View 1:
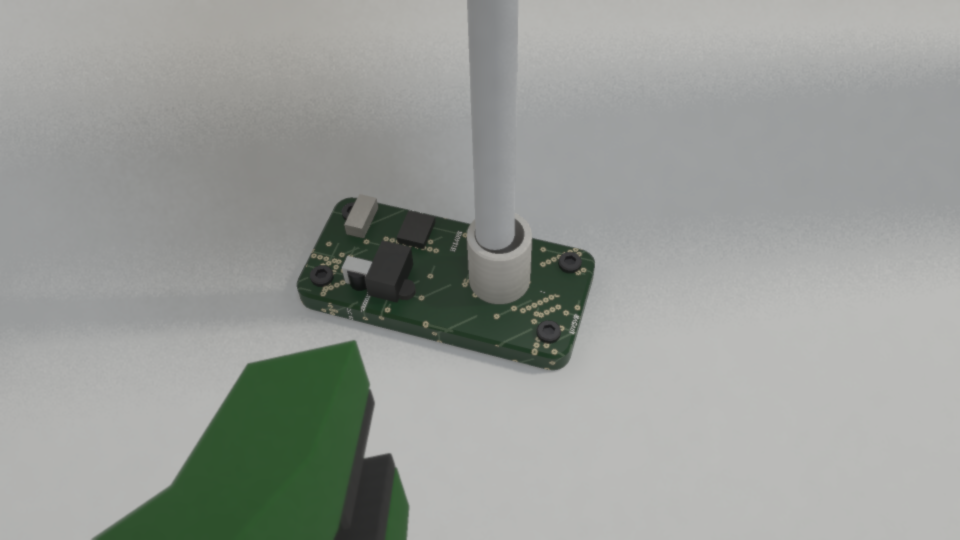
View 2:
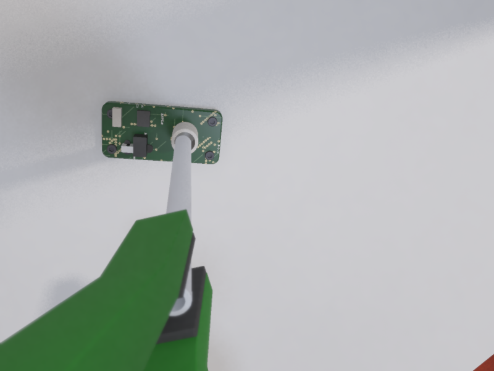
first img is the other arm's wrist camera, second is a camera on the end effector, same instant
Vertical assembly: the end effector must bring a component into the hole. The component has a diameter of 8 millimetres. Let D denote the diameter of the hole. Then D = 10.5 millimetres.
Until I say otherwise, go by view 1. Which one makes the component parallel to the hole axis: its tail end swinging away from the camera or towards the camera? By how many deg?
0.0 degrees

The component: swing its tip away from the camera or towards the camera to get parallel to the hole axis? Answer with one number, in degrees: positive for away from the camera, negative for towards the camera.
0.0

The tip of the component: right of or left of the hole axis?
left

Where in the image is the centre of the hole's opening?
(499, 233)

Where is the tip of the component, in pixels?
(495, 234)

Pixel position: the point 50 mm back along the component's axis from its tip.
(493, 47)

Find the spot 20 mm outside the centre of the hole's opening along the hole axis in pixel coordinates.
(499, 169)

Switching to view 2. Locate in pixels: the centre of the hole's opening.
(184, 142)

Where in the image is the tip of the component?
(183, 143)

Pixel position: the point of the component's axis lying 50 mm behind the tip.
(181, 176)

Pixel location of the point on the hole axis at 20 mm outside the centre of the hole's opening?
(184, 153)

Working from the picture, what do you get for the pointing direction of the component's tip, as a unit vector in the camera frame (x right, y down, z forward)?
[-0.11, -0.35, 0.93]

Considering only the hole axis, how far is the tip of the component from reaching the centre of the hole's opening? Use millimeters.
0 mm

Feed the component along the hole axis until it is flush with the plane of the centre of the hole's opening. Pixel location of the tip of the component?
(183, 143)

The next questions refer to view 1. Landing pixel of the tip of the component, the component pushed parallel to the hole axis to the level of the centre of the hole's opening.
(495, 234)
